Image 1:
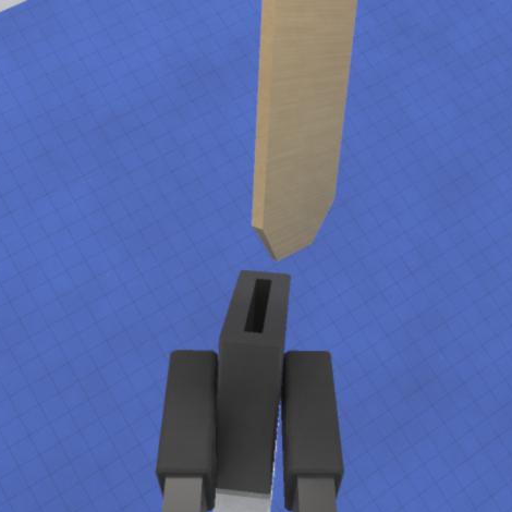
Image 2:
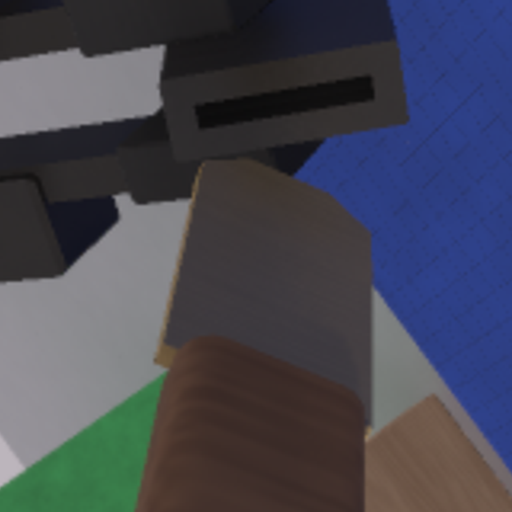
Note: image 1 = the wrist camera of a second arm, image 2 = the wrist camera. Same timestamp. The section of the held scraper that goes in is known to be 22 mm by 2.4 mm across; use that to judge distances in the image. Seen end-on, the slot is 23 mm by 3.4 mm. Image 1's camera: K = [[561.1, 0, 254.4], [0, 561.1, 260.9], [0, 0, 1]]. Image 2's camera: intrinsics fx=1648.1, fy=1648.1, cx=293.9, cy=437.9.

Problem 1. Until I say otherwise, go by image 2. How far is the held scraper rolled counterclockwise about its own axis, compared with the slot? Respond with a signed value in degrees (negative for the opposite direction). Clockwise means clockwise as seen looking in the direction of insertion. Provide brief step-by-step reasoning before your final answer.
Across its tip, its midline runs from [247, 162] to [326, 196]
Matched to the slot, that would run from [245, 185] to [329, 173]
So it's rolled about 34° clockwise
Answer: -34
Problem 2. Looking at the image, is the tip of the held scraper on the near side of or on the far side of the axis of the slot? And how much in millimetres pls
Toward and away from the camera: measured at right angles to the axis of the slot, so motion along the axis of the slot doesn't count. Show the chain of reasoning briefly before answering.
Image 2: tip at [287, 179], slot at [284, 102]
Image 1: tip at [292, 251], slot at [259, 303]
Let g be the gap along the axis, d the offset away from image 2's camera, and s the offset to the right in image 2
s ≈ 0.0 mm
In image 2 it looks 9.4 mm out along the axis: 0.33 g + 0.94 d = 9.4
In image 1 it looks 10.0 mm out along the axis: 0.89 g - 0.09 d + 0.45 s = 10.0
Solving: g = 11.8 mm, d = 5.8 mm
Answer: 5.8 mm to the far side
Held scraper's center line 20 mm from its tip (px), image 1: [301, 145]
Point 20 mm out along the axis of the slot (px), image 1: [265, 205]
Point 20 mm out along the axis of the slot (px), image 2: [286, 160]
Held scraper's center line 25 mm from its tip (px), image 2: [277, 267]
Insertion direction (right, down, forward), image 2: [-0.02, -0.52, 0.86]
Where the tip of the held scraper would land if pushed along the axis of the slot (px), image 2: [285, 145]
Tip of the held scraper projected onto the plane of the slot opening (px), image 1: [287, 307]
